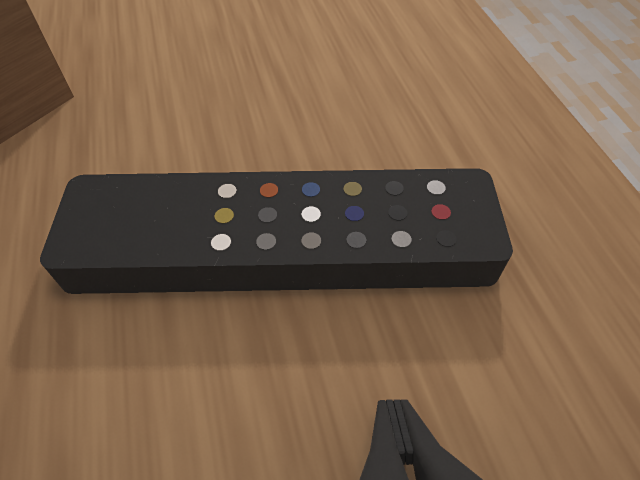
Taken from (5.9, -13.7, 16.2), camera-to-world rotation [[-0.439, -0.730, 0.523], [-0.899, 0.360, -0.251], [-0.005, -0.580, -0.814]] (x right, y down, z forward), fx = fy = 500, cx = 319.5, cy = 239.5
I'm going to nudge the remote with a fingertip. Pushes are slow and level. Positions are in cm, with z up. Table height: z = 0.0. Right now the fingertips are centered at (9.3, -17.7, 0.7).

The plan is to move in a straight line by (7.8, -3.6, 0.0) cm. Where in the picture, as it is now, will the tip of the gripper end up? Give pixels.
(369, 193)

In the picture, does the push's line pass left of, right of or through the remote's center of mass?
Right of it

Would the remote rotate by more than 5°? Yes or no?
Yes
